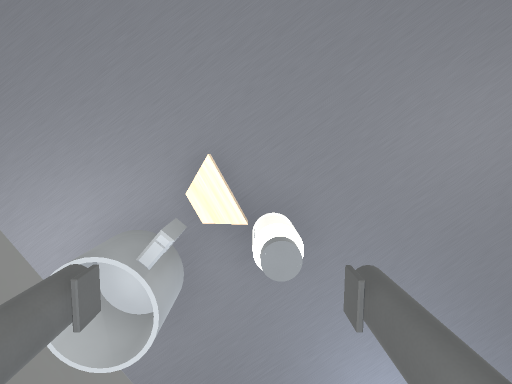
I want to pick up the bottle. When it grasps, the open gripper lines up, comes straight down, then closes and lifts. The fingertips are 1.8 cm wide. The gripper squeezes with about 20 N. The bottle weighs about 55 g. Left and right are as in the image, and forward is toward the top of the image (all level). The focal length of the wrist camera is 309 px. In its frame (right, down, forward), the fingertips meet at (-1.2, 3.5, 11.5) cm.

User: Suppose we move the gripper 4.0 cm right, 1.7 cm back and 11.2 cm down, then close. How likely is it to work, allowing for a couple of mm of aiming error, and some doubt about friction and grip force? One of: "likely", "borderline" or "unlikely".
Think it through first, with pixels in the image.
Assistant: Open fingertips: (230, 245) and (352, 246)
Their height above the table: 5.5 cm
Way in: clear.
The fingers overlap it by 2.3 cm from their tips.
Width at the pads: 3.7 cm
Once gripped, the pads press on it about 30° from head-on.
Weight: about 55 g
Center of mass: (276, 243), 0.4 cm horizontally from the middle of where it's gripped
The pads can hold that.
Answer: likely
